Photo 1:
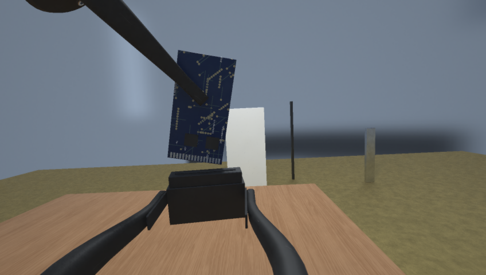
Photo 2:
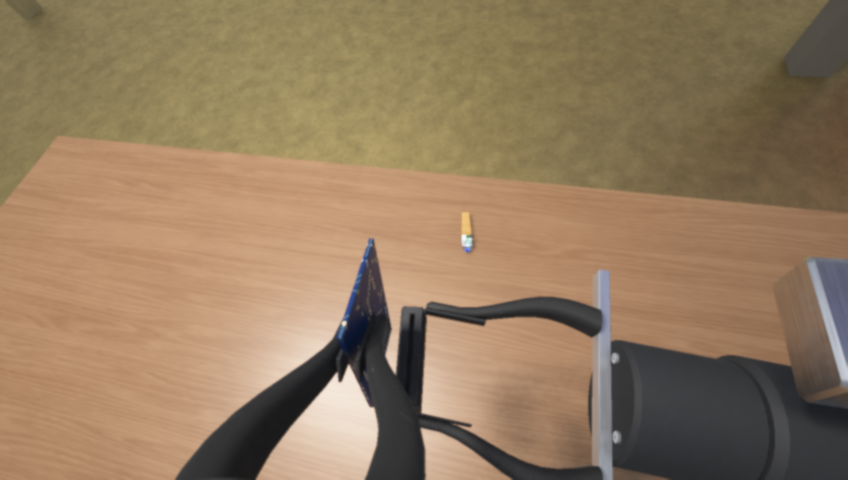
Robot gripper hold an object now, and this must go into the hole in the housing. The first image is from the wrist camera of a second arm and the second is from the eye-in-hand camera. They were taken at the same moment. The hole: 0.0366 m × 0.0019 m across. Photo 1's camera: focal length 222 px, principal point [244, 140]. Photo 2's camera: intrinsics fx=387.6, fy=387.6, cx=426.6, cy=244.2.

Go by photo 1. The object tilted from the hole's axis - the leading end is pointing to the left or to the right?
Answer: left

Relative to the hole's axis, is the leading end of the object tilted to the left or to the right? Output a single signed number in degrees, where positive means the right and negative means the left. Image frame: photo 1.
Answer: -10

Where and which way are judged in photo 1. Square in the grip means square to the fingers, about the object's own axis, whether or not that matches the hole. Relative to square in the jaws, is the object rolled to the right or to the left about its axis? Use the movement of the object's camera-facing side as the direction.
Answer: left

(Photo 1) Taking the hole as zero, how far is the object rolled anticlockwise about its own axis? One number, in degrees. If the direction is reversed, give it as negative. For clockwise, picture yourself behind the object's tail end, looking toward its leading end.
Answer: -6

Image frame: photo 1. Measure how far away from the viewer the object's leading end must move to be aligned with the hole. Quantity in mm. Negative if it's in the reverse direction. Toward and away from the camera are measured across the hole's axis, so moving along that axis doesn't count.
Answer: -12.4
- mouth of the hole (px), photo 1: [206, 171]
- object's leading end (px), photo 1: [194, 160]
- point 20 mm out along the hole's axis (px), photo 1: [204, 140]
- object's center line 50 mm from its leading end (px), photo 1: [203, 85]
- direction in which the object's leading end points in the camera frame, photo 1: [-0.15, 0.97, 0.17]
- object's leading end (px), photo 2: [381, 365]
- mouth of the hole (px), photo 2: [409, 352]
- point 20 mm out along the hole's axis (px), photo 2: [407, 341]
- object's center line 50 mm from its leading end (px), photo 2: [365, 312]
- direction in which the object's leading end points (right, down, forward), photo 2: [0.02, 0.61, 0.79]
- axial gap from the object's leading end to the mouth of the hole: 3.9 mm
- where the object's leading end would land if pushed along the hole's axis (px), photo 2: [382, 367]
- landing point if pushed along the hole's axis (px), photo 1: [195, 166]
